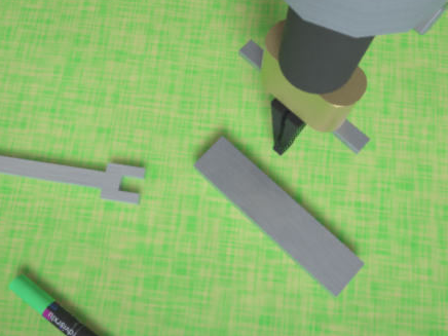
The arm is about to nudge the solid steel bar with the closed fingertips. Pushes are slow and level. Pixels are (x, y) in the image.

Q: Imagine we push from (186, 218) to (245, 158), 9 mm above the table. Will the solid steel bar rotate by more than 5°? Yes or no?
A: Yes
